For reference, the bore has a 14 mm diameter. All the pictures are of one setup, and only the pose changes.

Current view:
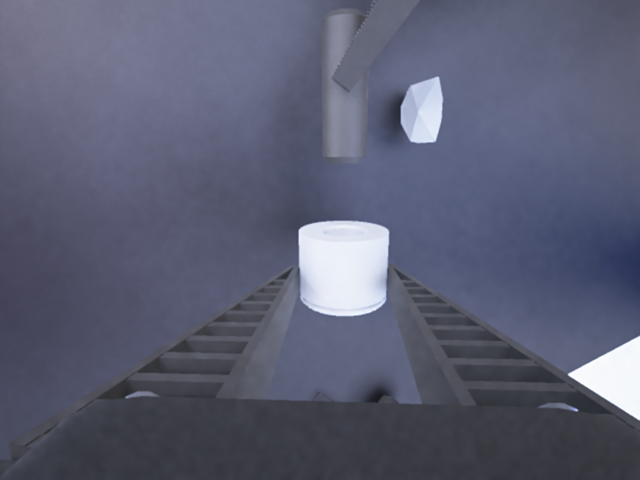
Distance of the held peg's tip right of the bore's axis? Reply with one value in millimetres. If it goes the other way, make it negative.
0
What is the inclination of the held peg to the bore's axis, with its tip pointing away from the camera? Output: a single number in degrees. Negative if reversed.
0
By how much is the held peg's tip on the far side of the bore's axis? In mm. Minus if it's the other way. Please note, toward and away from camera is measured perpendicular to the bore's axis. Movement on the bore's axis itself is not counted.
0
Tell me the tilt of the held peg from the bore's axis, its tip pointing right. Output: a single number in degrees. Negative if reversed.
0
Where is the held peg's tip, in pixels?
[344, 162]
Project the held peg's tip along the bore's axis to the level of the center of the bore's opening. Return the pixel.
[343, 230]

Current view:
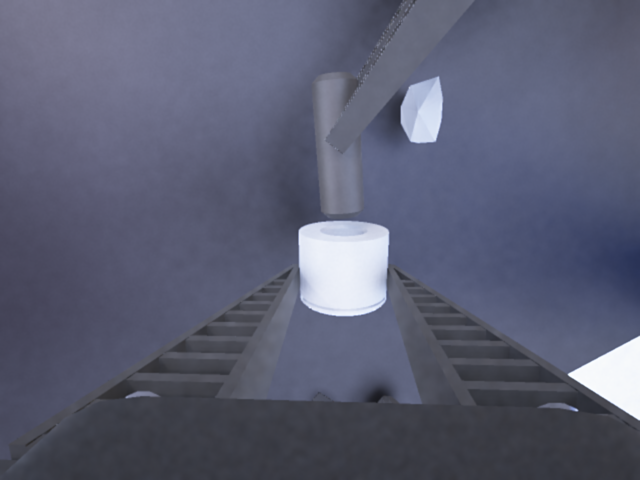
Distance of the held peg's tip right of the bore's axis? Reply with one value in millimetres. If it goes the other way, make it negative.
0
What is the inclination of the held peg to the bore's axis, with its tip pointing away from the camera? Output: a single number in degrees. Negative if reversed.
1
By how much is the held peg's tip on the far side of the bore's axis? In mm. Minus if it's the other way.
-2
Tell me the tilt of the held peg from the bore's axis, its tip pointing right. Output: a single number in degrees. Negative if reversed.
4
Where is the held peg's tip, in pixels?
[342, 215]
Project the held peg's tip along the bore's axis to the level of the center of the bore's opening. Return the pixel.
[342, 232]

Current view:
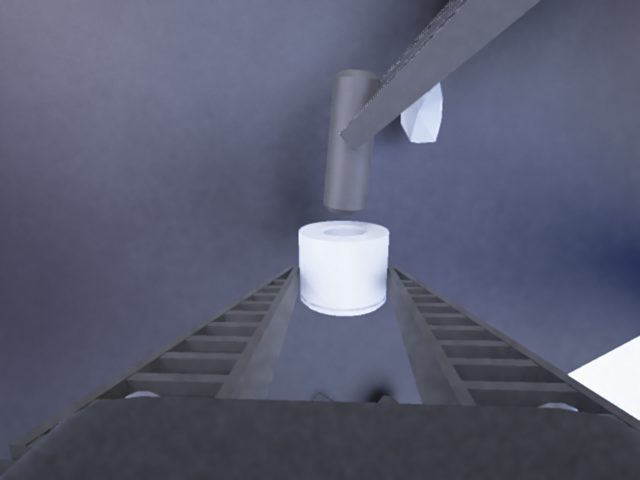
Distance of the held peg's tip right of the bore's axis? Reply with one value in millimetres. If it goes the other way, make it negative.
0
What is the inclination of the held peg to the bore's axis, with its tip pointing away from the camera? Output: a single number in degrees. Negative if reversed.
3
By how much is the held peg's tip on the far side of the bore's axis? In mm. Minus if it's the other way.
0
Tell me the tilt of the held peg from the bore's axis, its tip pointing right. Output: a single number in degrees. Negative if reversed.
-5
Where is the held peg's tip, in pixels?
[343, 211]
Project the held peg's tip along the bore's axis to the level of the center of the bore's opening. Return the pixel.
[343, 230]

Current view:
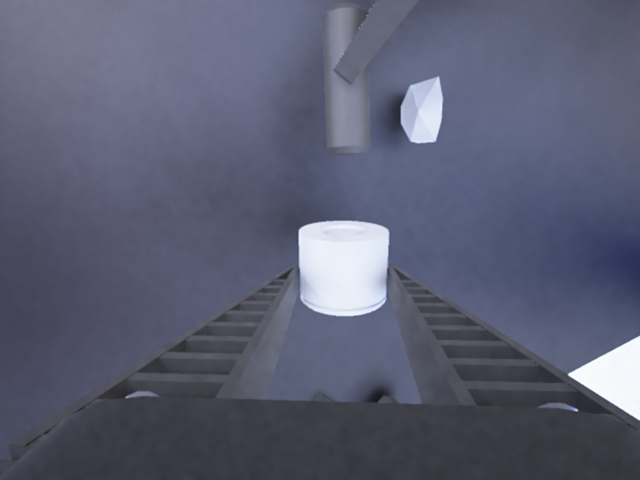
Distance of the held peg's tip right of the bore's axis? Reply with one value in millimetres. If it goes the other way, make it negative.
1
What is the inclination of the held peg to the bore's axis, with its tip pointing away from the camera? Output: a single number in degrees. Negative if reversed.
-5
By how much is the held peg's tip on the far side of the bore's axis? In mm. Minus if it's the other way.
1
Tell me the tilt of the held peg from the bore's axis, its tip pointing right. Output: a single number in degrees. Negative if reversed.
3
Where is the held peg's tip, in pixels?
[348, 153]
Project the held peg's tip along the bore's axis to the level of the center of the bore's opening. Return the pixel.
[347, 229]
